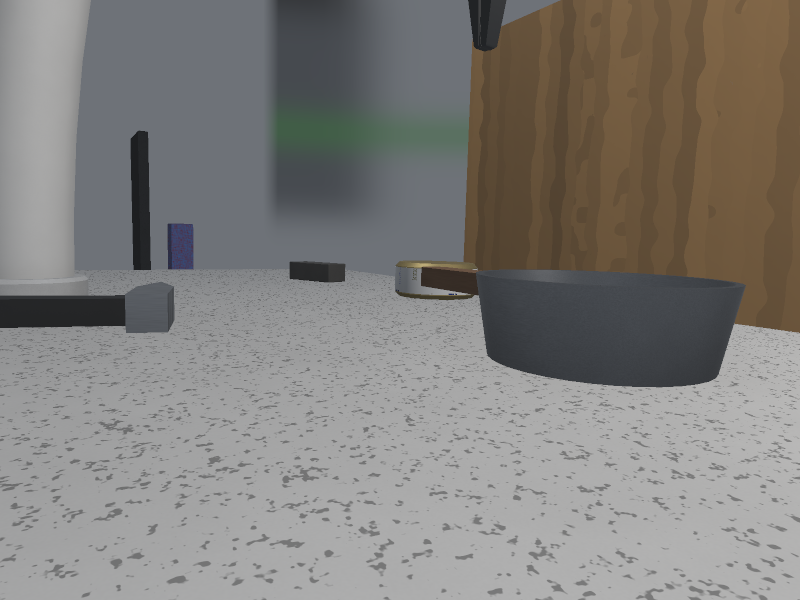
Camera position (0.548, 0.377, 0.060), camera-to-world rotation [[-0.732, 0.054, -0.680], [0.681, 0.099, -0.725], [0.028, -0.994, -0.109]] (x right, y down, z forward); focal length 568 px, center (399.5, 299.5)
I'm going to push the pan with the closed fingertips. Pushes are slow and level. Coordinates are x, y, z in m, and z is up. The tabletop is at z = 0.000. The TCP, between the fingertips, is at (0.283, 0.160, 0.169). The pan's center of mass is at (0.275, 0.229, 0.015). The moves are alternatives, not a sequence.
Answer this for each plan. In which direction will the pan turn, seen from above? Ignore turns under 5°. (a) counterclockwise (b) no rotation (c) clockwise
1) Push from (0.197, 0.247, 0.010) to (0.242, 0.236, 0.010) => b
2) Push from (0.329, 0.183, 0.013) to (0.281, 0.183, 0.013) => c
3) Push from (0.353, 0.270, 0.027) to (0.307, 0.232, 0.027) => c
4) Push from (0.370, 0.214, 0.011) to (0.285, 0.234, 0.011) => a
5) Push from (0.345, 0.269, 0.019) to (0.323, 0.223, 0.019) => c
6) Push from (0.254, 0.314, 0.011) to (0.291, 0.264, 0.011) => c
